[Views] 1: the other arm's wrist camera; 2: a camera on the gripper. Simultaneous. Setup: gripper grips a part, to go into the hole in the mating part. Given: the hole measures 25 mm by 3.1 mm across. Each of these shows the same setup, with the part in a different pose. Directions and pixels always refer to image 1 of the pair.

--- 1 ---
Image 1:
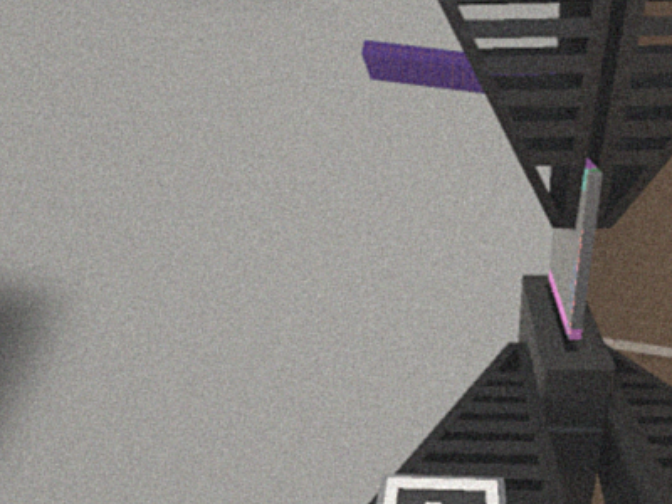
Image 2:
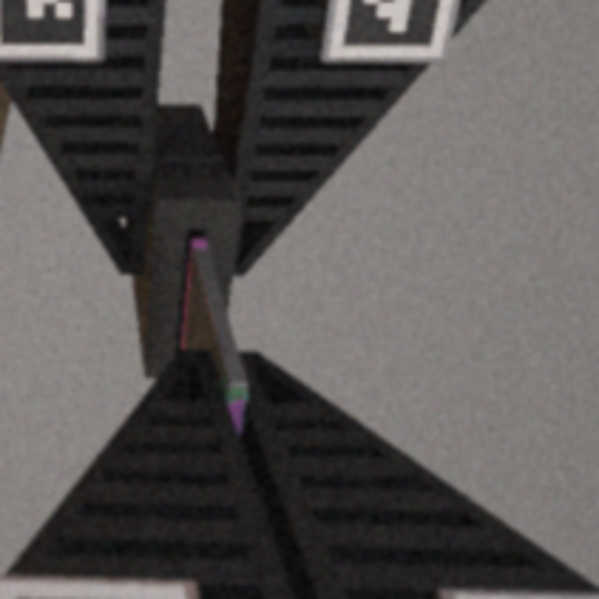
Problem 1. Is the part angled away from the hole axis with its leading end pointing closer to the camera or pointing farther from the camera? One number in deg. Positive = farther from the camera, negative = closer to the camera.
0
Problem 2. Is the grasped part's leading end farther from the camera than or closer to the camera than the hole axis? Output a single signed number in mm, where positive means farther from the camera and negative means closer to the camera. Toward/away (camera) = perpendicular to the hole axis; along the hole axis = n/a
0
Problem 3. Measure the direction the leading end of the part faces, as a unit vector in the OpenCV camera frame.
[0.02, 0.91, 0.42]

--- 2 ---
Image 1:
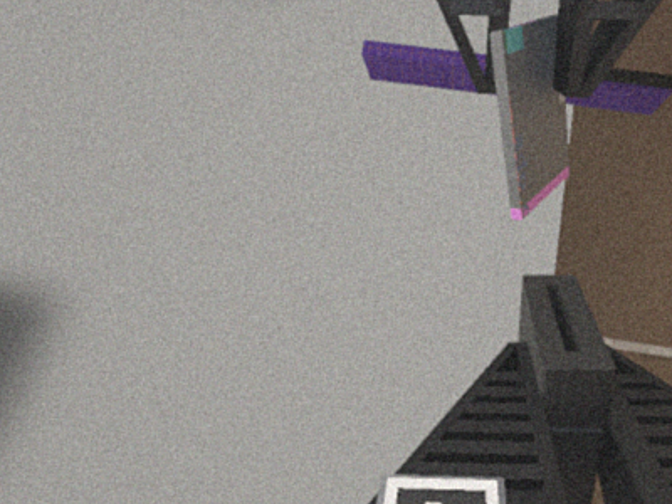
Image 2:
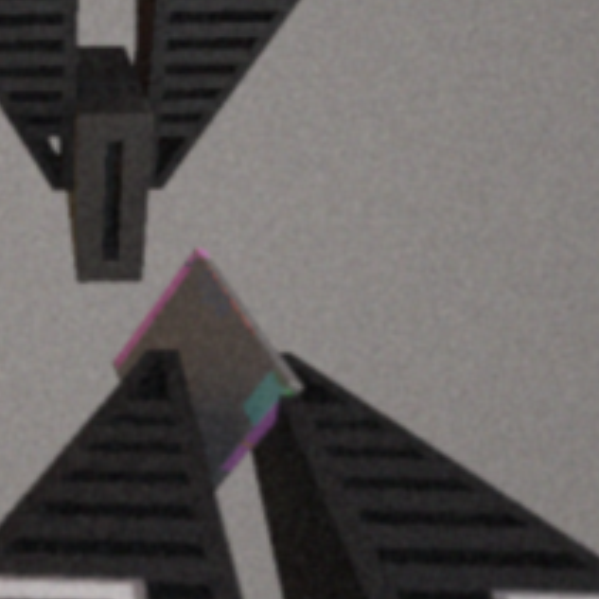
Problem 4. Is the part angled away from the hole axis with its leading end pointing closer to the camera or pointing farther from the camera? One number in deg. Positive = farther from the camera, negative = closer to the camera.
3
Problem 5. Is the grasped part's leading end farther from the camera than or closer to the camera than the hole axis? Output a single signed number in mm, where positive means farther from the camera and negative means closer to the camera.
5
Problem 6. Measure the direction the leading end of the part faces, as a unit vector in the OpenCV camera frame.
[0.17, 0.89, 0.43]

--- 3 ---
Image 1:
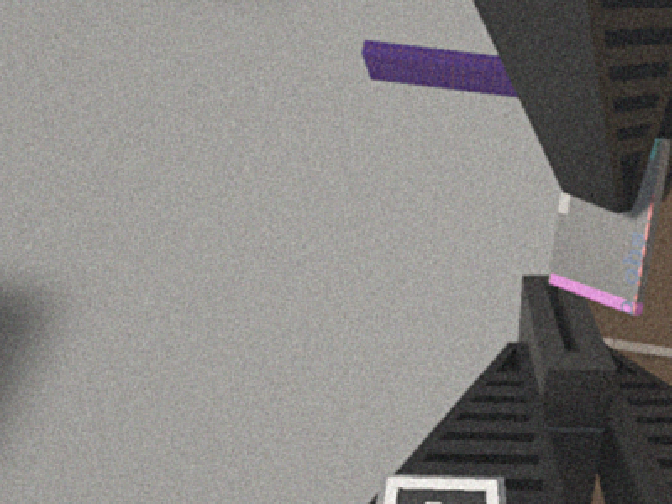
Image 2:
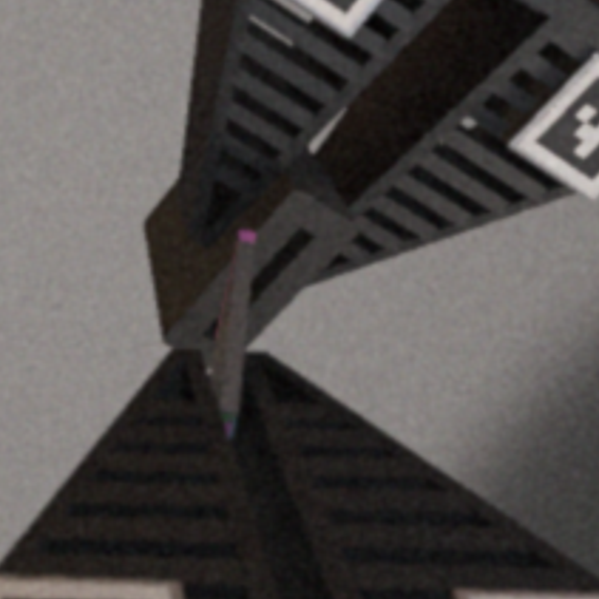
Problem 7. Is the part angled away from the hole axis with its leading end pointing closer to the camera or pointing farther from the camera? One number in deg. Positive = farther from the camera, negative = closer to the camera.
-17
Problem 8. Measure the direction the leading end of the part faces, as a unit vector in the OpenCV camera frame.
[-0.10, 0.98, 0.16]
